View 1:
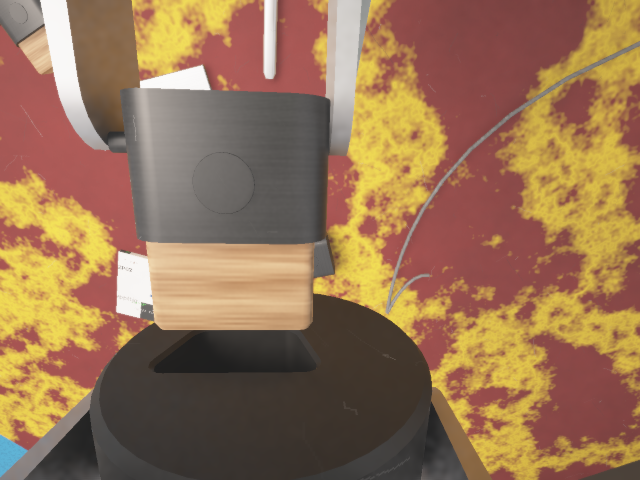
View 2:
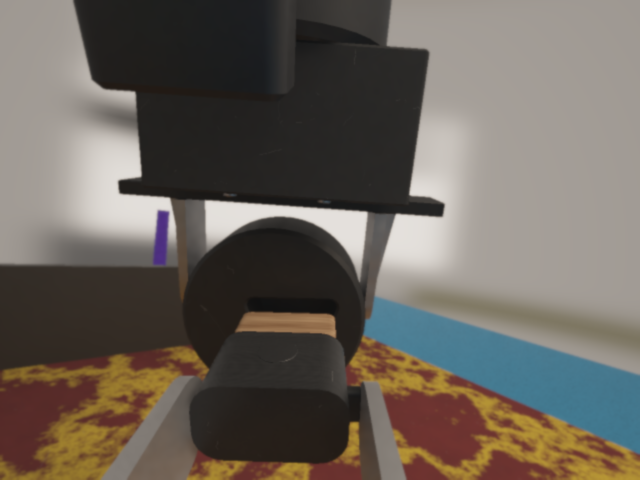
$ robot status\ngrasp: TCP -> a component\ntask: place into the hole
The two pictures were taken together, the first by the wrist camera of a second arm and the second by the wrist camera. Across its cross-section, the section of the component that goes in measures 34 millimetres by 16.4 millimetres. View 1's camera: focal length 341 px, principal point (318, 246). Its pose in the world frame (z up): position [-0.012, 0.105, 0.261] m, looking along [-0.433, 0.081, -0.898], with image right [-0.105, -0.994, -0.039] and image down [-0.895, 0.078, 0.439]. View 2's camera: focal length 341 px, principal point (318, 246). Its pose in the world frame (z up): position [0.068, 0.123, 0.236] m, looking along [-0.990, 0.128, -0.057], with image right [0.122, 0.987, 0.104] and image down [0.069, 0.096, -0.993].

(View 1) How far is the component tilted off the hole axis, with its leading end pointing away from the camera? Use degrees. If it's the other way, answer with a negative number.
0
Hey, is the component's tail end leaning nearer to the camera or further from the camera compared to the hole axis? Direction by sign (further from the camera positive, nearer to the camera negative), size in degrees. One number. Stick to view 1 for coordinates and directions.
0
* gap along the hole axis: 8.8 mm
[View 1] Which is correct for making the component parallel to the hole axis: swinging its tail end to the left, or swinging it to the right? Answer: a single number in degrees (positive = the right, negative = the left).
0
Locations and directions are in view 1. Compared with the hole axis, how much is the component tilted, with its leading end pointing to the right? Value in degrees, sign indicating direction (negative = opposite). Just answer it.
0
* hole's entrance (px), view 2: (291, 321)
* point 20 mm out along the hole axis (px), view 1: (238, 268)
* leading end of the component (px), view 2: (289, 332)
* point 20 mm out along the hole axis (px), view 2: (286, 347)
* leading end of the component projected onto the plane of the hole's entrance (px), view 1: (241, 346)
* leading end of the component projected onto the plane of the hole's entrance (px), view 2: (291, 321)
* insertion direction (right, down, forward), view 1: [-0.02, 0.97, 0.26]
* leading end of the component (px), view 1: (240, 313)
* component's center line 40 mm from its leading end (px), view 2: (273, 405)
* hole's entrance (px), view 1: (241, 346)
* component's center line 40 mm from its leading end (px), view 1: (233, 137)
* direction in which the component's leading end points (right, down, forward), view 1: [-0.02, 0.97, 0.26]
